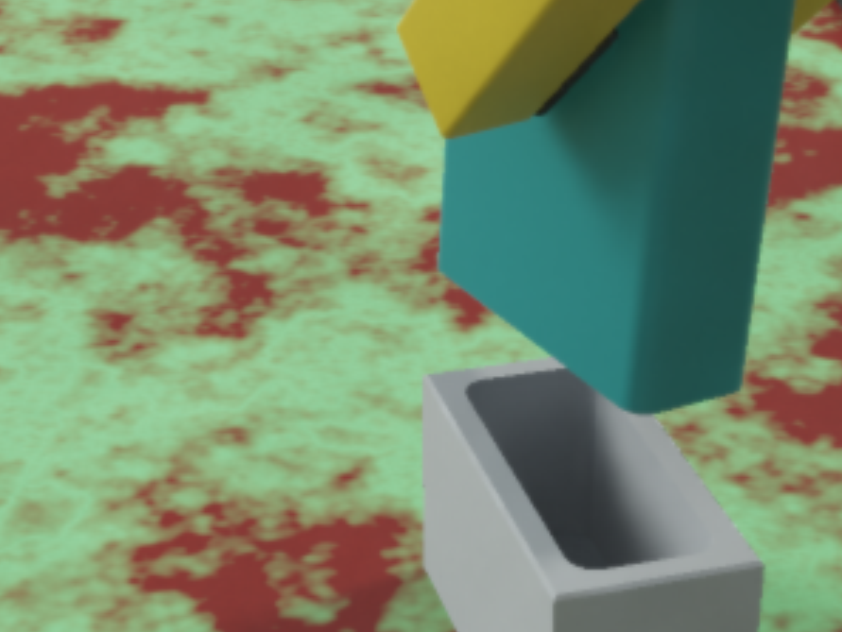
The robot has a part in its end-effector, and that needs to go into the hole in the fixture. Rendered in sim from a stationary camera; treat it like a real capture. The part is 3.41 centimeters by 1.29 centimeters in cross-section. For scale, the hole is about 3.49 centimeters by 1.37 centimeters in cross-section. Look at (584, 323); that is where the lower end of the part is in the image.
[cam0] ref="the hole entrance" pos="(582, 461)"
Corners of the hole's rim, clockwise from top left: (458, 382), (590, 364), (722, 549), (574, 574)
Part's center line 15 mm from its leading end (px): (598, 171)
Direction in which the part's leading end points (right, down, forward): [-0.08, 0.84, 0.54]
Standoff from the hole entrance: 10.9 mm
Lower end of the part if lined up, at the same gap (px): (587, 357)
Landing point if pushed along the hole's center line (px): (580, 425)
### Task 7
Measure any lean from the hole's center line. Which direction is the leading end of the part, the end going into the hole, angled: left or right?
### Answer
left
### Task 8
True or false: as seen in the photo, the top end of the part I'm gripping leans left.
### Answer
False
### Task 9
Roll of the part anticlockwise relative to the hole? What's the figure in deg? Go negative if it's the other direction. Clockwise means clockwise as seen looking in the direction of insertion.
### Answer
15
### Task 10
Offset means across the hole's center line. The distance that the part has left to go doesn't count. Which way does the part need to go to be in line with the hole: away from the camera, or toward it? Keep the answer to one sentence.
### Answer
It needs to go toward the camera.
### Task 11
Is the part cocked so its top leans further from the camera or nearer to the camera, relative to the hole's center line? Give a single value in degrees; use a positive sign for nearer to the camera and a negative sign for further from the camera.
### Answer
-1
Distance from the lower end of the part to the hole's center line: 6.6 mm
